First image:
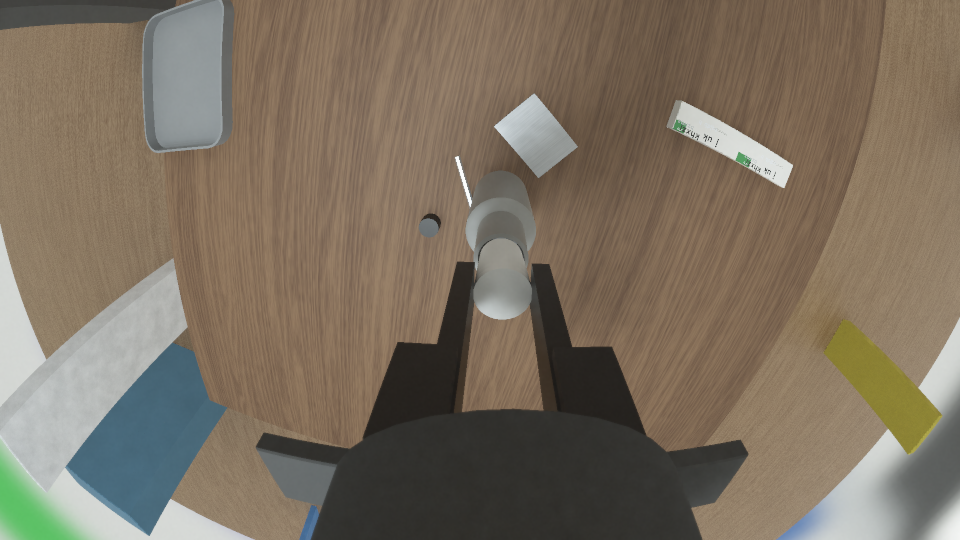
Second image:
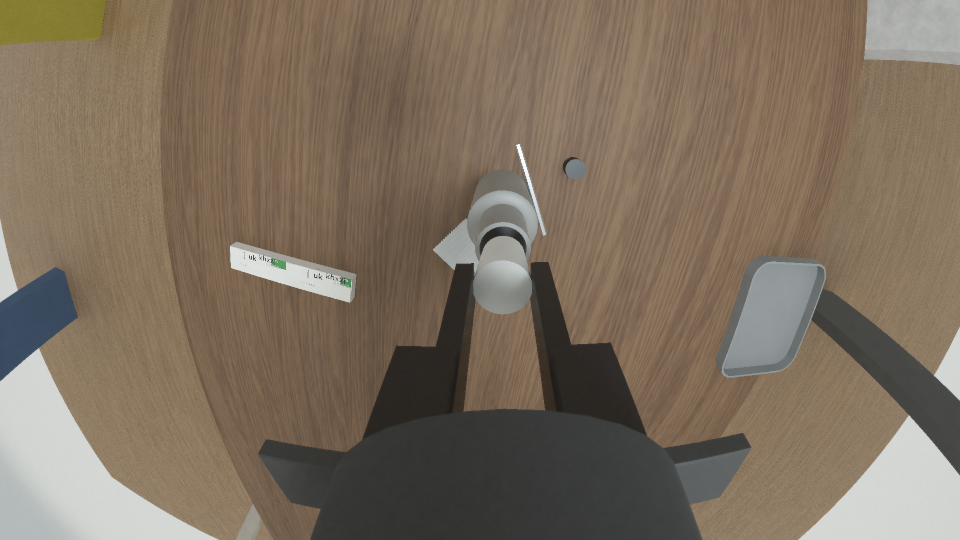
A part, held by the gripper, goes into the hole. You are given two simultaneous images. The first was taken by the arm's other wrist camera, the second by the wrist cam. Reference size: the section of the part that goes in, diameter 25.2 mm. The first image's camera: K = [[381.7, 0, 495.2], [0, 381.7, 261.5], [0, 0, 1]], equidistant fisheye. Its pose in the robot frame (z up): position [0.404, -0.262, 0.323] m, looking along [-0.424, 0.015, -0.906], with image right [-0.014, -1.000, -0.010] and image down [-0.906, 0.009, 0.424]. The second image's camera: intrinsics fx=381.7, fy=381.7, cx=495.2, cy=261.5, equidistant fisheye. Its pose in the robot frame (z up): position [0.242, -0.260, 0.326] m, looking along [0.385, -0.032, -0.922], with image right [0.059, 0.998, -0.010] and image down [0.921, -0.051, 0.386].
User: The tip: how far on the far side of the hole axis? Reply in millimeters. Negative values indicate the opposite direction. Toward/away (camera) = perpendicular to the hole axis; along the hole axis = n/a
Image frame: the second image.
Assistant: +2.6
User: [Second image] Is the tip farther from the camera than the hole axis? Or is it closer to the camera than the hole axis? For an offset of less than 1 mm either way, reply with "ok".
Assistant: Farther
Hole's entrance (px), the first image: [501, 259]
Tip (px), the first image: [501, 257]
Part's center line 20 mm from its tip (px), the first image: [501, 275]
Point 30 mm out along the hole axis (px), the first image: [501, 285]
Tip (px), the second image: [503, 256]
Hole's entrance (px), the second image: [503, 248]
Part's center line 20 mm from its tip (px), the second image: [502, 270]
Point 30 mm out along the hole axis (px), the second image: [503, 271]
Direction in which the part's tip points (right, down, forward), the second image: [0.03, -0.38, 0.93]
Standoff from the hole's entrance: 3.9 mm
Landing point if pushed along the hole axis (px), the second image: [503, 253]
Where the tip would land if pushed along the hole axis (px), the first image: [501, 255]
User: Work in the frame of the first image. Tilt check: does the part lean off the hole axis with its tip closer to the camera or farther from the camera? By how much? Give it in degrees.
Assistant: 0.5° closer
